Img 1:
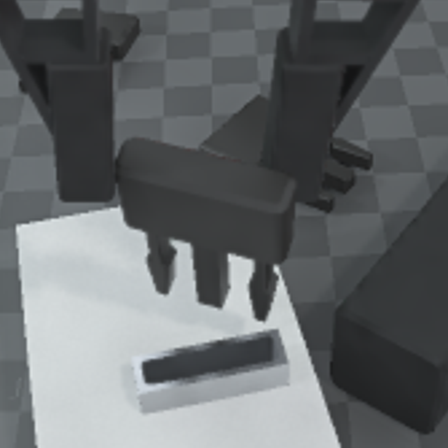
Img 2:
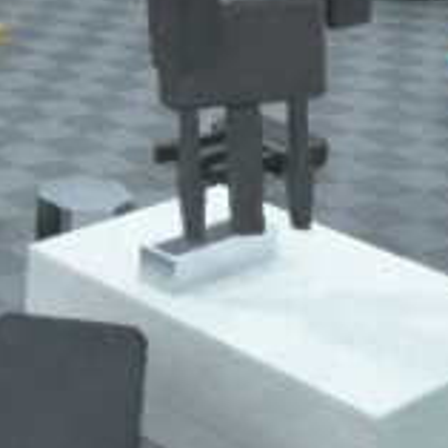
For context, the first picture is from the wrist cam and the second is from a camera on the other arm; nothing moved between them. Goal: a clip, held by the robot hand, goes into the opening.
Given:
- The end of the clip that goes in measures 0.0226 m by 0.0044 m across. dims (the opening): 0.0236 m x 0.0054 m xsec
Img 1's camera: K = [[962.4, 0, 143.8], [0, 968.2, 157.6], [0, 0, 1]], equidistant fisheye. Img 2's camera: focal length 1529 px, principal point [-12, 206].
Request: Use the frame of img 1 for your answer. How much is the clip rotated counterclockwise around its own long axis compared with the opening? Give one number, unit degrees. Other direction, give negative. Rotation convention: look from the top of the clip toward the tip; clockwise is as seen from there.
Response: -31.0
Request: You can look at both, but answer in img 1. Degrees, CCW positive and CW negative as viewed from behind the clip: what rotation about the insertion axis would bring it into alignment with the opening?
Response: 31.0°
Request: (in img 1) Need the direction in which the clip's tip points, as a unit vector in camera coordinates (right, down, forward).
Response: [0.10, 0.60, 0.79]
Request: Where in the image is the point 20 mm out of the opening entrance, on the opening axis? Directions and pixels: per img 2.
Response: [222, 122]
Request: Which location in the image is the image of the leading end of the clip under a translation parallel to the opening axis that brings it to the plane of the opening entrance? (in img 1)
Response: [215, 313]
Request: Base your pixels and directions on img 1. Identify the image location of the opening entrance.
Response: [209, 360]
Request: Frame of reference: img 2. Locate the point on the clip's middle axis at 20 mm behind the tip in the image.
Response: [243, 111]
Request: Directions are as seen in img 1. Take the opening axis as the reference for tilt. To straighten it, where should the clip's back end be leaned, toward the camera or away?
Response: It should be leaned away from the camera.
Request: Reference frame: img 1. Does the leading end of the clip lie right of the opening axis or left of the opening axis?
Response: right
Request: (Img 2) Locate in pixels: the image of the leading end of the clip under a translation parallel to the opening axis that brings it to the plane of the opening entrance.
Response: [244, 259]
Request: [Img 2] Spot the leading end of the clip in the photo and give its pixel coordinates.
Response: [247, 233]
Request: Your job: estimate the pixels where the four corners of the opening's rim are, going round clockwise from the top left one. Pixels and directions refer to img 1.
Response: [139, 361], [272, 335], [280, 359], [144, 386]
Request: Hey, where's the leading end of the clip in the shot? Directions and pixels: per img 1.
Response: [214, 296]
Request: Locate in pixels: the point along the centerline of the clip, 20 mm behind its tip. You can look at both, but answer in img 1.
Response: [208, 235]
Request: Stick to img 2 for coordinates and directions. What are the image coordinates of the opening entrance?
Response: [211, 235]
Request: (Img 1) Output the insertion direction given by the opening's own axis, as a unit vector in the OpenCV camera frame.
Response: [0.10, 0.75, 0.65]
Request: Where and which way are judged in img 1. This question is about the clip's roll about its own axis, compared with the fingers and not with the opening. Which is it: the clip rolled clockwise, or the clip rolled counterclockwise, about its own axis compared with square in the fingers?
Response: clockwise
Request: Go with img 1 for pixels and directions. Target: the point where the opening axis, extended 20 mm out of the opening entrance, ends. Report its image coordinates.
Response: [203, 283]
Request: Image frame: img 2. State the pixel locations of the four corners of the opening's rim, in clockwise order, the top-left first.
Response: [151, 246], [244, 214], [268, 224], [175, 257]
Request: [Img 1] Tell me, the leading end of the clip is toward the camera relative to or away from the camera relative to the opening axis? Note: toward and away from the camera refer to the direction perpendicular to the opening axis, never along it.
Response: away
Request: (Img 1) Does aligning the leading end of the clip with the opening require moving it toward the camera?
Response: yes
